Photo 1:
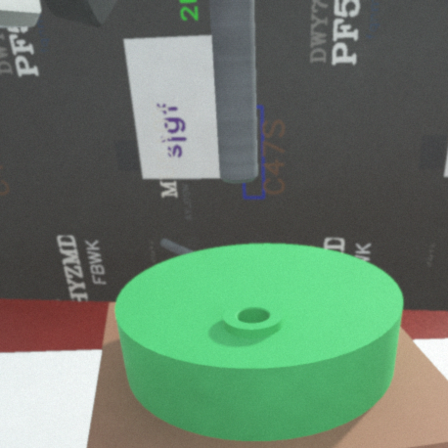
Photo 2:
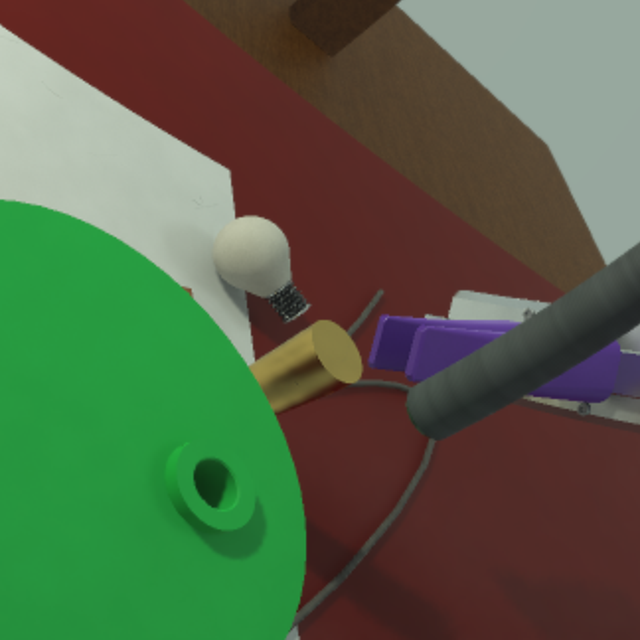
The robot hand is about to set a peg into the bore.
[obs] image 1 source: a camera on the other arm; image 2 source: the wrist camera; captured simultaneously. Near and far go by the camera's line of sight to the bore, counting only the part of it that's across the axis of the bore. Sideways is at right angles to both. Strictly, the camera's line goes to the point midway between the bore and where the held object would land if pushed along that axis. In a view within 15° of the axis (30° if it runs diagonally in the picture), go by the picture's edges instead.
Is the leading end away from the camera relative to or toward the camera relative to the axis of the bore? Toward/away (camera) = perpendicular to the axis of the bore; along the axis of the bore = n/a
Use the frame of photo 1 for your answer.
Toward
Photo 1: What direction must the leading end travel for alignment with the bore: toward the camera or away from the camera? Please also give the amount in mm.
Away, 3 mm
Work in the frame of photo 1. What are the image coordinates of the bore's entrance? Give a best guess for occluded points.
(253, 314)
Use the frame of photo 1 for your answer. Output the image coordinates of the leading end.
(238, 179)
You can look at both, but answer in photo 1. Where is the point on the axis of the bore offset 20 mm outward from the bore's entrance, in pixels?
(250, 252)
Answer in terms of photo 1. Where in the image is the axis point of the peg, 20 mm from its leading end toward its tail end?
(235, 93)
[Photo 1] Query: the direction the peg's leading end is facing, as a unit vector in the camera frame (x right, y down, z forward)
[0.03, 0.86, 0.51]
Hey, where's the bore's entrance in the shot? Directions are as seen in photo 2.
(217, 483)
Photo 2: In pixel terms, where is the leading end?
(422, 415)
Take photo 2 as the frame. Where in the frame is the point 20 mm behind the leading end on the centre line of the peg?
(533, 353)
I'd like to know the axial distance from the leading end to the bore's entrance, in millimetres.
41 mm
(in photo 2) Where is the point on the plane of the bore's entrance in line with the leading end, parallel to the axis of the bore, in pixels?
(232, 498)
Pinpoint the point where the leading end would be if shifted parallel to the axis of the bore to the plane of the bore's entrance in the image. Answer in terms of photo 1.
(245, 320)
